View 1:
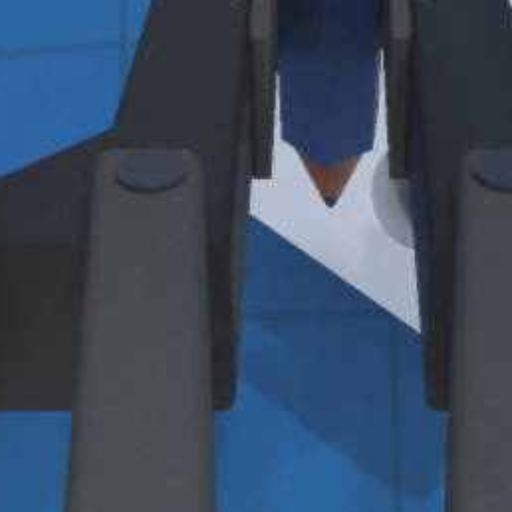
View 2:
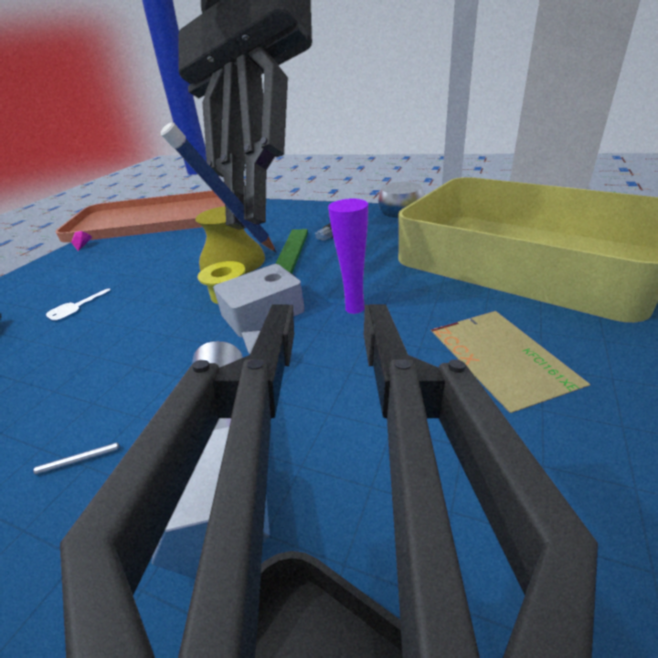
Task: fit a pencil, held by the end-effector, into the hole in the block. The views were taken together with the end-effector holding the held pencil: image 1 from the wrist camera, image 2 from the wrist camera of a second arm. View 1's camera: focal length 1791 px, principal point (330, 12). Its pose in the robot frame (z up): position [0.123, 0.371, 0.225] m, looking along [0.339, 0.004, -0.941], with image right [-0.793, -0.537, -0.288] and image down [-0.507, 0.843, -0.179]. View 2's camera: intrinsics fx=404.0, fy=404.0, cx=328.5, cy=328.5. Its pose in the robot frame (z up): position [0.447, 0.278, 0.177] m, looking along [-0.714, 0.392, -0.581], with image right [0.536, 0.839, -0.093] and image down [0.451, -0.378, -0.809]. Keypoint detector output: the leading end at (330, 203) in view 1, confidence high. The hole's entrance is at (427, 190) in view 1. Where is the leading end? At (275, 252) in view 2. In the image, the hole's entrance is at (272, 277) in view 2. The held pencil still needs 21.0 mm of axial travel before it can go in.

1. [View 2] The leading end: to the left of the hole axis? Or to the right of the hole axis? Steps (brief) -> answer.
Leading end at (275, 252), hole at (272, 277)
Gap along the axis ≈ 21.0 mm
Pushed straight in, it lands at (280, 276)
Its miss has a component of 7.6 px to the right
Scale that way ≈ 1.25 px/mm
Offset = 7.6 / 1.25 = 6.1 mm
Answer: Right
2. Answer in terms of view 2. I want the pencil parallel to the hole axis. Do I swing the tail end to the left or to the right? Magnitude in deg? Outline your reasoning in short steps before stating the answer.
Leading end at (275, 252)
50 mm back along its center line: (233, 204)
If it were straight, that would be at (263, 186)
The difference has a component of 32.6 px to the left
At about 1.46 px/mm, that's 32.6 / 1.46 = 22.3 mm
Its tail end leans asin(22.3 / 50) = 26° that way, so its leading end points to the right
Answer: 26° right
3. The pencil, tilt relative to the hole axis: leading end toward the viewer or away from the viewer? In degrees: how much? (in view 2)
12° away
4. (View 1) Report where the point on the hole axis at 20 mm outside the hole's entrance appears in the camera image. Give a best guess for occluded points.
(382, 174)
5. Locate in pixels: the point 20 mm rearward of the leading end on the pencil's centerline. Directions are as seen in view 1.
(330, 100)
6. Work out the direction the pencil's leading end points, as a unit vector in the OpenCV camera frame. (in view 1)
[0.00, 0.57, 0.82]
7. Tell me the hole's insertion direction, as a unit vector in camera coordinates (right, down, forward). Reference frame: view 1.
[0.29, 0.18, 0.94]
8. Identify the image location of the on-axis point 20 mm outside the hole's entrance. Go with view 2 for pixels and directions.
(268, 254)
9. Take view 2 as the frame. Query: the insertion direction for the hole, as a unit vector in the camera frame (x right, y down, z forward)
[0.09, 0.81, 0.58]
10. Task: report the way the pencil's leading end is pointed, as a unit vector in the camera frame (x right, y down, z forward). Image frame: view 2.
[0.48, 0.52, 0.71]
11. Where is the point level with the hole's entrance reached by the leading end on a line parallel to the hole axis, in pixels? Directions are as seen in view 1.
(383, 218)
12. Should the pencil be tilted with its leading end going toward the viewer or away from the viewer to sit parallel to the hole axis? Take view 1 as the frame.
Toward
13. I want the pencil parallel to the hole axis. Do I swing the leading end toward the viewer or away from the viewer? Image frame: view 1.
Toward
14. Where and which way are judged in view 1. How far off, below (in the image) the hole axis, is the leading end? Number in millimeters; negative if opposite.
4.5
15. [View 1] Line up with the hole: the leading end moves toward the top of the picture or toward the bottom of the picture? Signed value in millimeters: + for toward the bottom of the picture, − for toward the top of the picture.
-4.5
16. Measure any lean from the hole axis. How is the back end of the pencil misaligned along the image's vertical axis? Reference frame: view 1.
Tilted up
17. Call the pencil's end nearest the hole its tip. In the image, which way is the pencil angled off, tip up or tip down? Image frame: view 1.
Tip down
